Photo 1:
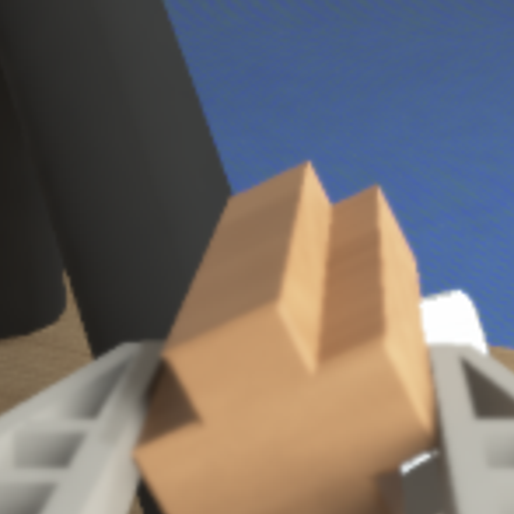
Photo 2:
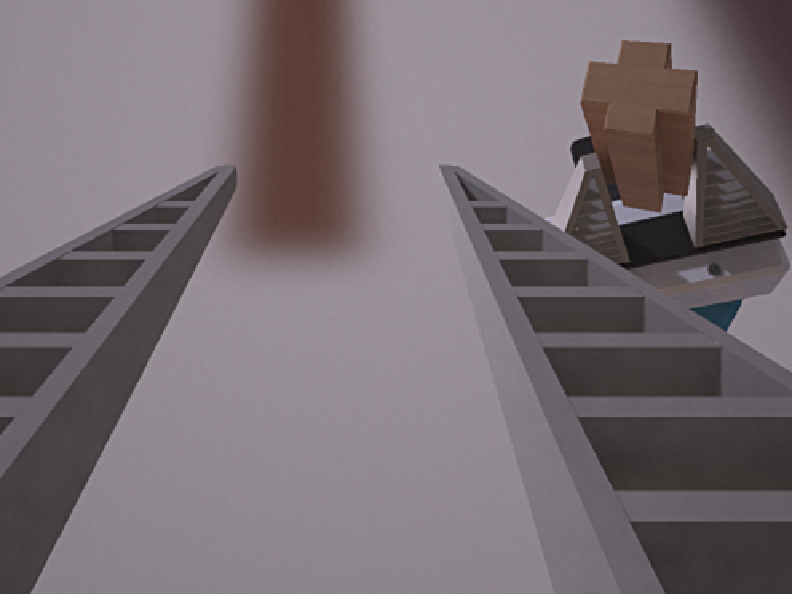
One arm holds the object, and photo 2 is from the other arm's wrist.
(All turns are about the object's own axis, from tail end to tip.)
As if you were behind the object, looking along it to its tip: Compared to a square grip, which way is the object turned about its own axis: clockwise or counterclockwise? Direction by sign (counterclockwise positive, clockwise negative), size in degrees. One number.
26
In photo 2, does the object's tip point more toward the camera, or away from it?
Toward
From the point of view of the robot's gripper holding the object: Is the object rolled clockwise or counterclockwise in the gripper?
Counterclockwise
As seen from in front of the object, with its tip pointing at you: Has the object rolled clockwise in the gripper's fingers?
Yes
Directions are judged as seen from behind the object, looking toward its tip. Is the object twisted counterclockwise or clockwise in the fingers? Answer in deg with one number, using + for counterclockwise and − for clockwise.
26
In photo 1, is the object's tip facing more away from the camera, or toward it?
Away
